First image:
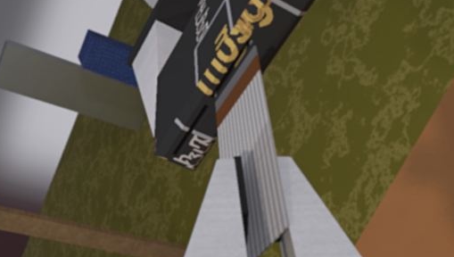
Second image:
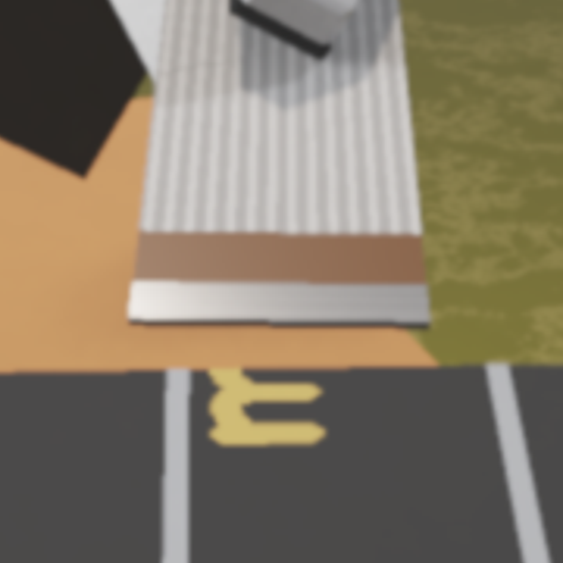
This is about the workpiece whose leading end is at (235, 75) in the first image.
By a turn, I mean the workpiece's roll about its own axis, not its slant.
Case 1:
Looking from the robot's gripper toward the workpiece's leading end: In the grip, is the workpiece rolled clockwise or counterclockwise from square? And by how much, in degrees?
clockwise, 30°

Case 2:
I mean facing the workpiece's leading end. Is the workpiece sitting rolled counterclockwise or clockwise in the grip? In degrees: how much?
counterclockwise, 30°

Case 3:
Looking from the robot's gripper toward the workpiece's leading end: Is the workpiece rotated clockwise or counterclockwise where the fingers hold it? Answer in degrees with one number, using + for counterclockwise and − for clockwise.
-30
